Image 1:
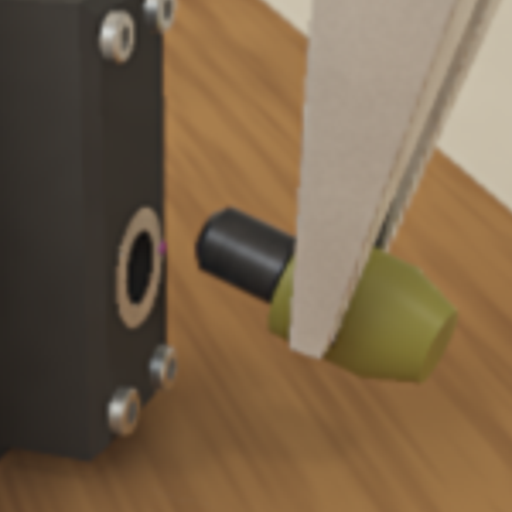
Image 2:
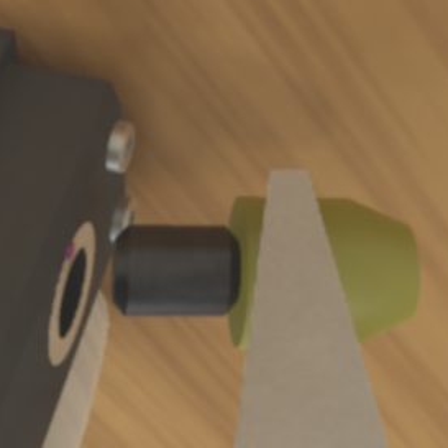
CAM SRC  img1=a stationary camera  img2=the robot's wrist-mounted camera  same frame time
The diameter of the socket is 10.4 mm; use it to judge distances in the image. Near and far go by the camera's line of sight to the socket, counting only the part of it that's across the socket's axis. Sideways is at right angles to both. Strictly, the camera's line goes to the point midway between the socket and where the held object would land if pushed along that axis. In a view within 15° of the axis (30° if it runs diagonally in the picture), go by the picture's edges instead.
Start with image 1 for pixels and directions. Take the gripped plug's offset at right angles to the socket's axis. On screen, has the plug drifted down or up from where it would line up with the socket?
Up
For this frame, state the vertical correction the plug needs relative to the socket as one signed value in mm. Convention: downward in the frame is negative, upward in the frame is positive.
-5.7 mm
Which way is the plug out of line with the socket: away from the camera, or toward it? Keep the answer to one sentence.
It is out of line away from the camera.
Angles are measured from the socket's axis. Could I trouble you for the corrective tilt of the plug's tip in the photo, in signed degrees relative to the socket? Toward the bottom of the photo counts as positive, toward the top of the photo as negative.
+18°
